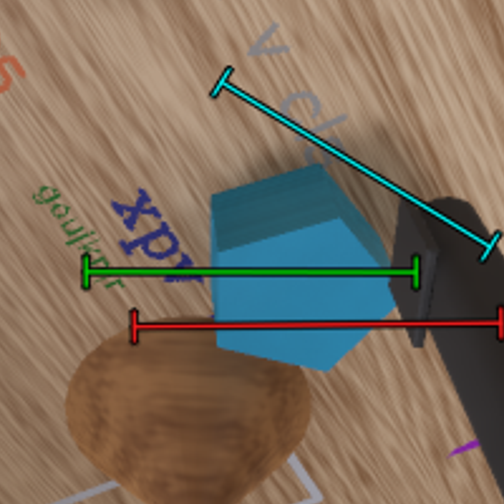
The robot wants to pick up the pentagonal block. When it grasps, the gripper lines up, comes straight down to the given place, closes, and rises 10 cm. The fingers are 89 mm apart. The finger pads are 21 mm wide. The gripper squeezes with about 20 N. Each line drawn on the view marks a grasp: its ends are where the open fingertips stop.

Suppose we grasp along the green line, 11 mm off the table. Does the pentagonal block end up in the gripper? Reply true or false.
true
